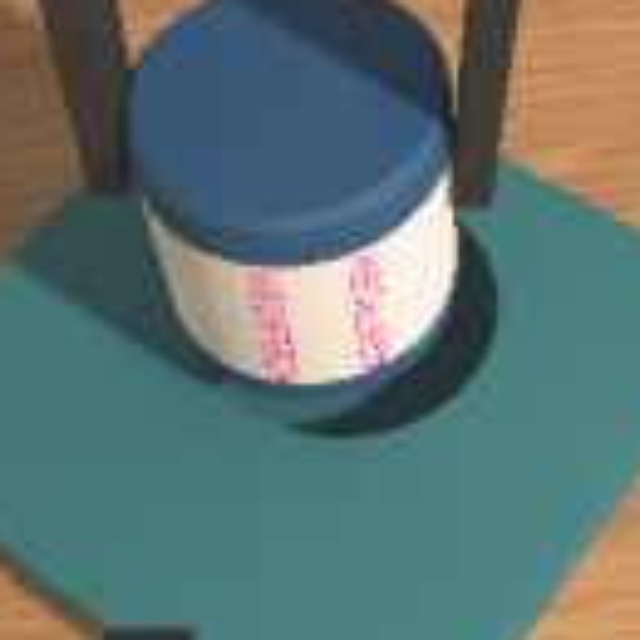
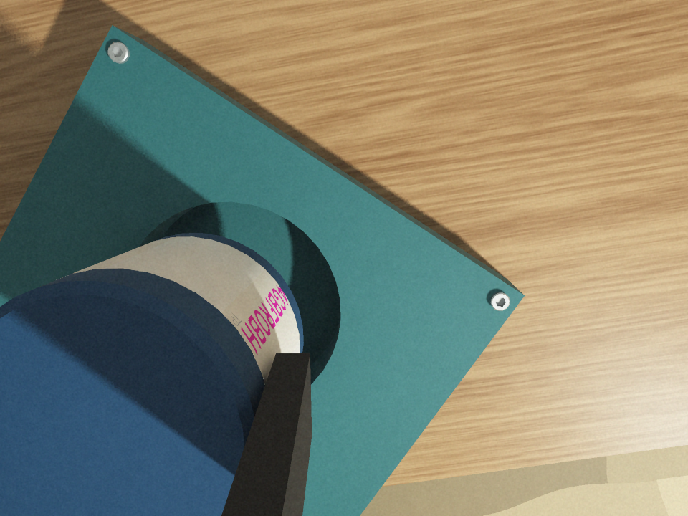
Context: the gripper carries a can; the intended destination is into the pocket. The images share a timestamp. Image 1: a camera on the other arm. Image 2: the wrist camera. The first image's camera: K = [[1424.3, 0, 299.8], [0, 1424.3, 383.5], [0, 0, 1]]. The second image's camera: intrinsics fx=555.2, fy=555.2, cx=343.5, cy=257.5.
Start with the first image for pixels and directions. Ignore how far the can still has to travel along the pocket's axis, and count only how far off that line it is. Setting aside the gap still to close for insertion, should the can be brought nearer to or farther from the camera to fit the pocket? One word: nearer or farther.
farther

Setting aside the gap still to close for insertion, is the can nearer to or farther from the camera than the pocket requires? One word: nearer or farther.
nearer

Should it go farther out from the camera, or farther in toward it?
Farther out from the camera, 2 mm.

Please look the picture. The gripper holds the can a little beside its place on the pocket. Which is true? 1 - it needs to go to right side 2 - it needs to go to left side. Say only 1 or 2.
1

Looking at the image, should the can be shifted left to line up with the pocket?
No

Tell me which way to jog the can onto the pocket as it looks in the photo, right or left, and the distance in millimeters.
Right, 6 millimeters

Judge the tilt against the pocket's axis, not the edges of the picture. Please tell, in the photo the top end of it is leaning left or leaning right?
left

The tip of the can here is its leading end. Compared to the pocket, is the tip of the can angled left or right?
Right.
